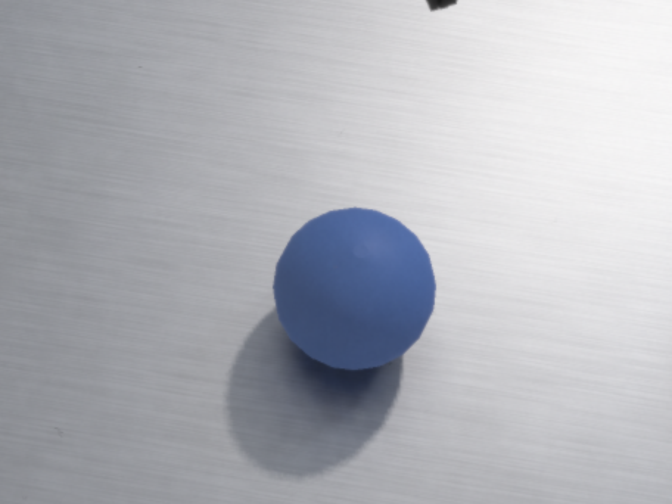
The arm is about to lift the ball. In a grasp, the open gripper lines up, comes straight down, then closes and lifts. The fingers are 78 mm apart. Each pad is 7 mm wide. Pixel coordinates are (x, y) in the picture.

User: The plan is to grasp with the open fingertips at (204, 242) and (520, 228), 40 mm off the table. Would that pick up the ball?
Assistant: No.
